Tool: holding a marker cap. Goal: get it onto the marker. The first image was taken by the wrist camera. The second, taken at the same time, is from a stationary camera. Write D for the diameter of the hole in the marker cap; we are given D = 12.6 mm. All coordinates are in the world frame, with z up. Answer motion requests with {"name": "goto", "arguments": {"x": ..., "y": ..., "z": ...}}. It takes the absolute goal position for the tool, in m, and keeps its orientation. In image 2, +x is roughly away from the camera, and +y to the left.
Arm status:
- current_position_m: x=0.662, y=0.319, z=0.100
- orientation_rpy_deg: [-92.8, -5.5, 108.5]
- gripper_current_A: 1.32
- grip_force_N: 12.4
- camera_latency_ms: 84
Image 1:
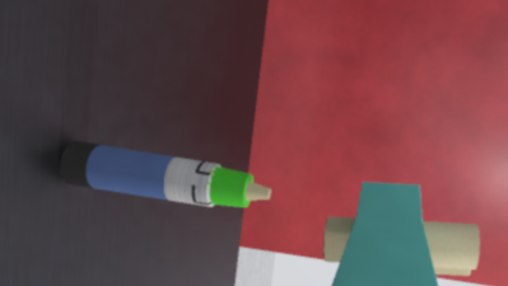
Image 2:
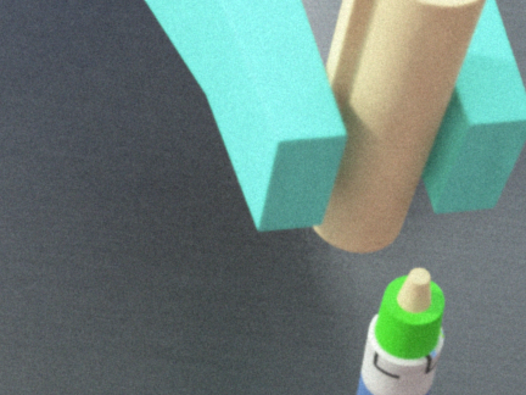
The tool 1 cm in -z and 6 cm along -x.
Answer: {"name": "goto", "arguments": {"x": 0.602, "y": 0.319, "z": 0.090}}
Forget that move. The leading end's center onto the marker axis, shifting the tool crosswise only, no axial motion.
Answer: {"name": "goto", "arguments": {"x": 0.666, "y": 0.306, "z": 0.100}}
